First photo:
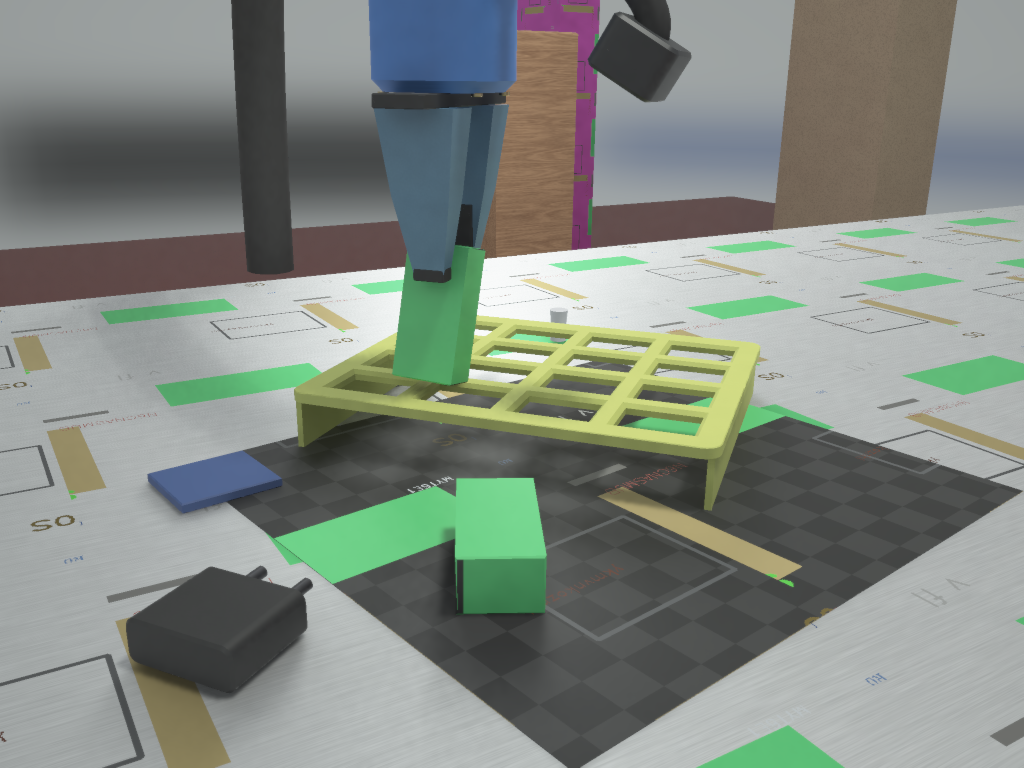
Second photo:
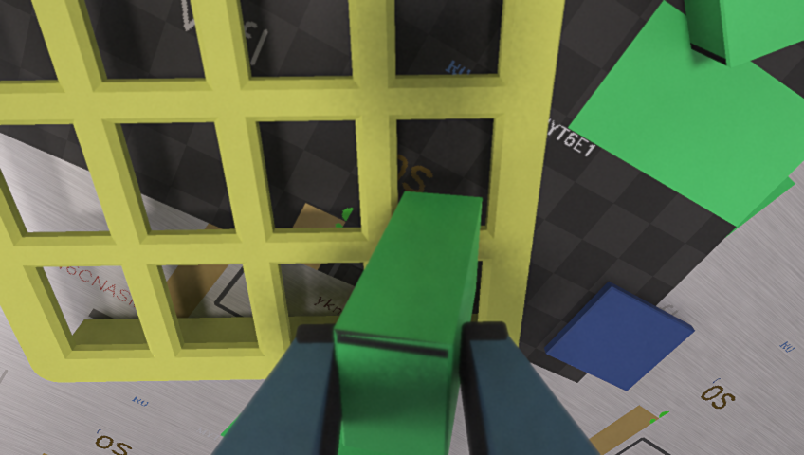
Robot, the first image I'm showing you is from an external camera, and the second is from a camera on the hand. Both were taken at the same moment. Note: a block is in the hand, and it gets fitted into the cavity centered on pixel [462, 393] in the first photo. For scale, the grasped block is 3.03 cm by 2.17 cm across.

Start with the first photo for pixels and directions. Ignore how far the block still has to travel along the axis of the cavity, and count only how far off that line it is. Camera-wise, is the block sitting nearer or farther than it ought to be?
farther

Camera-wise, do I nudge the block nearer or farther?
nearer

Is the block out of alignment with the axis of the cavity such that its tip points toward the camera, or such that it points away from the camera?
toward

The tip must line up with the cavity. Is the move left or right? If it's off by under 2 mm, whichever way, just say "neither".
right

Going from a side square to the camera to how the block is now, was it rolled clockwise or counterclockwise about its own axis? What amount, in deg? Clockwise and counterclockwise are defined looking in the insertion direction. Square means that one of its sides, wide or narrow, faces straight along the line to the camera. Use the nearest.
clockwise, 23°

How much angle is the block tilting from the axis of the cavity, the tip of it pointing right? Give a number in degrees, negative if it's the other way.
-8
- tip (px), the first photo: (430, 379)
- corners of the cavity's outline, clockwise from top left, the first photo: (416, 397), (439, 380), (507, 389), (487, 407)
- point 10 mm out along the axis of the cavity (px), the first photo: (462, 373)
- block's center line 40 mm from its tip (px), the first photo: (441, 295)
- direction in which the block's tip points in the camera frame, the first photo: [-0.14, 0.98, 0.13]
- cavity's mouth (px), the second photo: (444, 181)
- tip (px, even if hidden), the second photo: (441, 240)
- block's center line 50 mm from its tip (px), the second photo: (407, 352)
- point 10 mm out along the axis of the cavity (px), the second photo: (447, 197)
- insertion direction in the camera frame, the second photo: [-0.01, -0.51, 0.86]
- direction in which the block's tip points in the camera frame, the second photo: [0.21, -0.45, 0.87]
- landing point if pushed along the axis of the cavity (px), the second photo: (440, 232)
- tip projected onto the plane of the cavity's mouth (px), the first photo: (430, 388)
